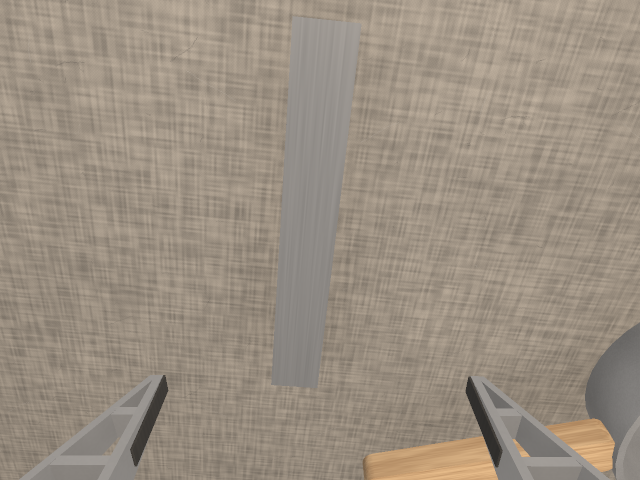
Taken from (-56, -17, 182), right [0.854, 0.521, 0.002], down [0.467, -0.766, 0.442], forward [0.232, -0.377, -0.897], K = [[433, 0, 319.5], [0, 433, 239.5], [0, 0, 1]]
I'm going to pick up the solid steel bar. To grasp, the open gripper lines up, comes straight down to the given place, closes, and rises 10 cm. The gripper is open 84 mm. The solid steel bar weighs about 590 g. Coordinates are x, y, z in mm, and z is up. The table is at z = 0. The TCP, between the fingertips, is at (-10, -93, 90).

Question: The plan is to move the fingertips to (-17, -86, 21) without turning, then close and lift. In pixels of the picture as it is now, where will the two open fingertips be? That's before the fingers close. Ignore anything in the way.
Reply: (210, 239) and (413, 240)

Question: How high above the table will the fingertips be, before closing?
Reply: 21 mm

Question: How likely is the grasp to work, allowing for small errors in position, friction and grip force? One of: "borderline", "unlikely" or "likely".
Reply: borderline

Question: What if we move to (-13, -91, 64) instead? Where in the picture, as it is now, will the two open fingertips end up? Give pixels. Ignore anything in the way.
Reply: (185, 315) and (438, 316)

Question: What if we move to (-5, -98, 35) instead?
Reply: (217, 294) and (426, 295)

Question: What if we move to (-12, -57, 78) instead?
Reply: (227, 260) and (534, 261)

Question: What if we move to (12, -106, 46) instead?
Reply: (241, 342) and (453, 343)
